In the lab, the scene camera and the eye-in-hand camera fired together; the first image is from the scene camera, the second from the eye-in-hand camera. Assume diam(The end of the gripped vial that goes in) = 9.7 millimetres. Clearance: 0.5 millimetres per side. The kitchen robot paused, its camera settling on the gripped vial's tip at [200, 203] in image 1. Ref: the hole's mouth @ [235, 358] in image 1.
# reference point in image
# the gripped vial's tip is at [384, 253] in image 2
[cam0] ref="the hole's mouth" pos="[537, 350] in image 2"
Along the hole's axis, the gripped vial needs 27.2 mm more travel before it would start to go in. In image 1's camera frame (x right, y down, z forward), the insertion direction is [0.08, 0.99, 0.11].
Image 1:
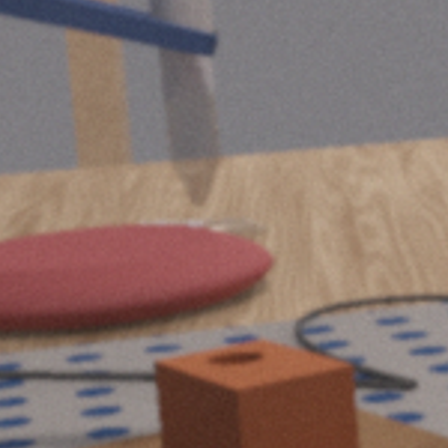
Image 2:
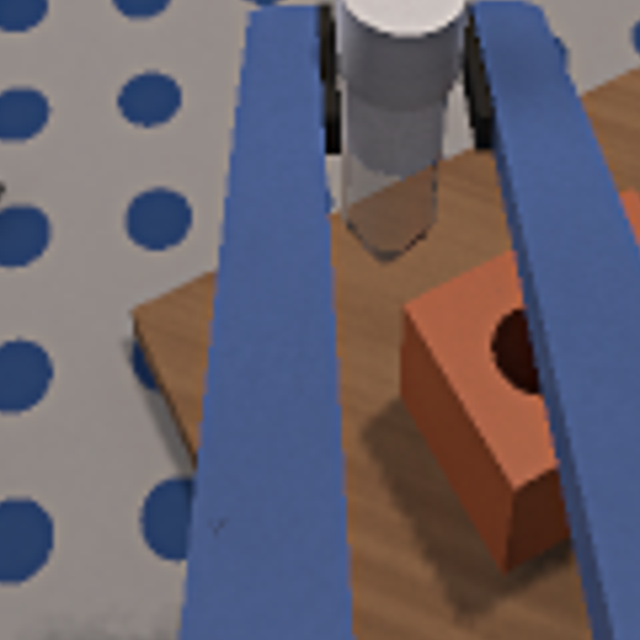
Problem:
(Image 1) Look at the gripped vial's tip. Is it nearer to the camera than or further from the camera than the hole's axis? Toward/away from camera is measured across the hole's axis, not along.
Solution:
further

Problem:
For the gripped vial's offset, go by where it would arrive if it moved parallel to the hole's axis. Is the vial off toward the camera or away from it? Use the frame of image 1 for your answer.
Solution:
away

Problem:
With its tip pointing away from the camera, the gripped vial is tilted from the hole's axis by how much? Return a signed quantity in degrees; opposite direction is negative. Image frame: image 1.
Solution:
1

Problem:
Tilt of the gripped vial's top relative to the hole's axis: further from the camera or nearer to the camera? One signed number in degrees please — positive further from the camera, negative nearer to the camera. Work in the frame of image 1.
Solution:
-1
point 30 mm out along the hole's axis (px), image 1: [221, 200]
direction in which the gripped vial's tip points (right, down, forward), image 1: [0.09, 0.99, 0.13]
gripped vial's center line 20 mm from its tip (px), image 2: [392, 140]
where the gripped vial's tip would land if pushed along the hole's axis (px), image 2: [380, 388]
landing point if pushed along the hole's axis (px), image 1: [212, 340]
